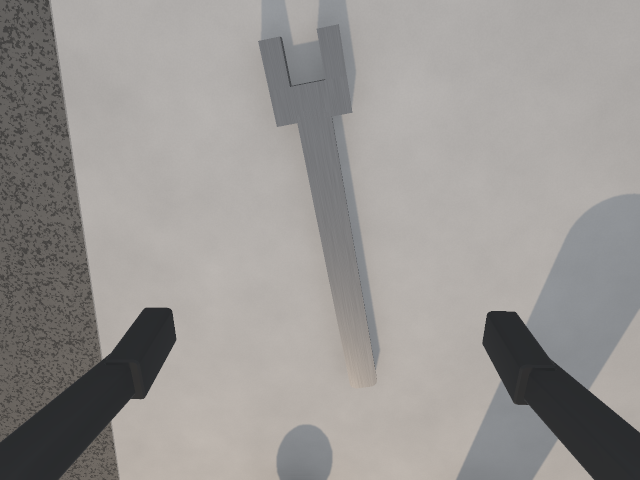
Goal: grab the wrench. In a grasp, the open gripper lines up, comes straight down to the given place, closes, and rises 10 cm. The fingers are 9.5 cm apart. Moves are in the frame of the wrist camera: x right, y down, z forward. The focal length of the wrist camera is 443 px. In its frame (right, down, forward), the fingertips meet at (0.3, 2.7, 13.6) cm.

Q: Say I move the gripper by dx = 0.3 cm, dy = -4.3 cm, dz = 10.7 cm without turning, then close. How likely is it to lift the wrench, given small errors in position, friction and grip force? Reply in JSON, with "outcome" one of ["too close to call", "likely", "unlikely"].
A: {"outcome": "too close to call"}

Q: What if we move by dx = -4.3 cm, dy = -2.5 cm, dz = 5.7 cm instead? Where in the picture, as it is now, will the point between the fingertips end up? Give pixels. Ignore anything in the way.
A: (227, 243)

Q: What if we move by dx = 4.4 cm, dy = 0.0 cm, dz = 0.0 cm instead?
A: (470, 326)

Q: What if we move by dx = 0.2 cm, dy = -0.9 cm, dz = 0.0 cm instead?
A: (336, 298)

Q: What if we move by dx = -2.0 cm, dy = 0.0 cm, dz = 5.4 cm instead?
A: (278, 301)

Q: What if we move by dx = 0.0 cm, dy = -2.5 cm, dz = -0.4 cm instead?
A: (329, 245)

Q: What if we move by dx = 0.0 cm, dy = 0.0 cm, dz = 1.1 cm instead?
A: (327, 320)

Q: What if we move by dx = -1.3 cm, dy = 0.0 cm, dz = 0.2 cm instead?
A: (288, 325)

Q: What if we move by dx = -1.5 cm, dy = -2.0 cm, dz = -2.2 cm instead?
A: (272, 266)
